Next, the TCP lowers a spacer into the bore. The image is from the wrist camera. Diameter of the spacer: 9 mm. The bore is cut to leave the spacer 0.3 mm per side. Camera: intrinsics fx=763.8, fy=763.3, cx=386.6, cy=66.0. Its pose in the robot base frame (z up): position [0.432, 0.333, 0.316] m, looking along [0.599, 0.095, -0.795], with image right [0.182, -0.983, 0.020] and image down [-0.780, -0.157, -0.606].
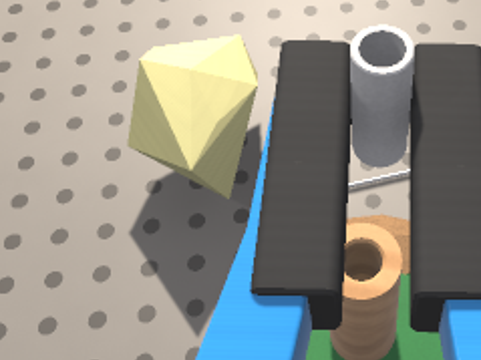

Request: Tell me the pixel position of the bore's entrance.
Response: (361, 260)
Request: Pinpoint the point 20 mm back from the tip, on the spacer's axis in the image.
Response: (381, 69)
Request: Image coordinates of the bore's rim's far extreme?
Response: (361, 240)
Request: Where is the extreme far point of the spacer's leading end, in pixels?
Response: (379, 120)
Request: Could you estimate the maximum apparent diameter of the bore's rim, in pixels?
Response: 42 px
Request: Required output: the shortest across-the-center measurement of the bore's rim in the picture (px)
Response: 39 px
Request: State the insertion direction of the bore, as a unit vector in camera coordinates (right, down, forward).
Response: [-0.02, 0.61, 0.80]
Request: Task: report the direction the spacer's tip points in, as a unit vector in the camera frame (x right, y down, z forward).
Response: [-0.02, 0.61, 0.79]
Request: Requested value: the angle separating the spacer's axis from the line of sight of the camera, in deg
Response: 32°
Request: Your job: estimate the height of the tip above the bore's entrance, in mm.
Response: 59.7 mm
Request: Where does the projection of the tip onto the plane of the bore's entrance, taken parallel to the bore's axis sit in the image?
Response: (376, 282)
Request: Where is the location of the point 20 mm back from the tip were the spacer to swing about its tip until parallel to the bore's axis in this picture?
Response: (381, 70)
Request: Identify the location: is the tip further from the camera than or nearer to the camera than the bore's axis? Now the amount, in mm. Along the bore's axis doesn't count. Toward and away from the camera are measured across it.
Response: nearer, 5.3 mm
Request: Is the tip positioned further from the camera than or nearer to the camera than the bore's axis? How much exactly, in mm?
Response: nearer, 5.3 mm
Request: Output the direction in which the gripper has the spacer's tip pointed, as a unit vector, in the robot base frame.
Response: [-0.01, 0.00, -1.00]
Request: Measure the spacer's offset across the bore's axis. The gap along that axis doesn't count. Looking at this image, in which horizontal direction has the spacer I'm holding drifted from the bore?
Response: To the right.
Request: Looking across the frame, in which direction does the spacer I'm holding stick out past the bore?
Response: To the right.
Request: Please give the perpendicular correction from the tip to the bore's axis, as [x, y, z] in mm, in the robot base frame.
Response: [4.6, 4.3, 0.0]
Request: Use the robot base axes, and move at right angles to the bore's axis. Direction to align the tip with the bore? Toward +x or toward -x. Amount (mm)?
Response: +x, 4.6 mm
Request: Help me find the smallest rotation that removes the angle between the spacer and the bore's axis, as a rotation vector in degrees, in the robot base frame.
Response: [0, 0, 0]
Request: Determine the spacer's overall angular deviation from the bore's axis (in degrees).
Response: 0°
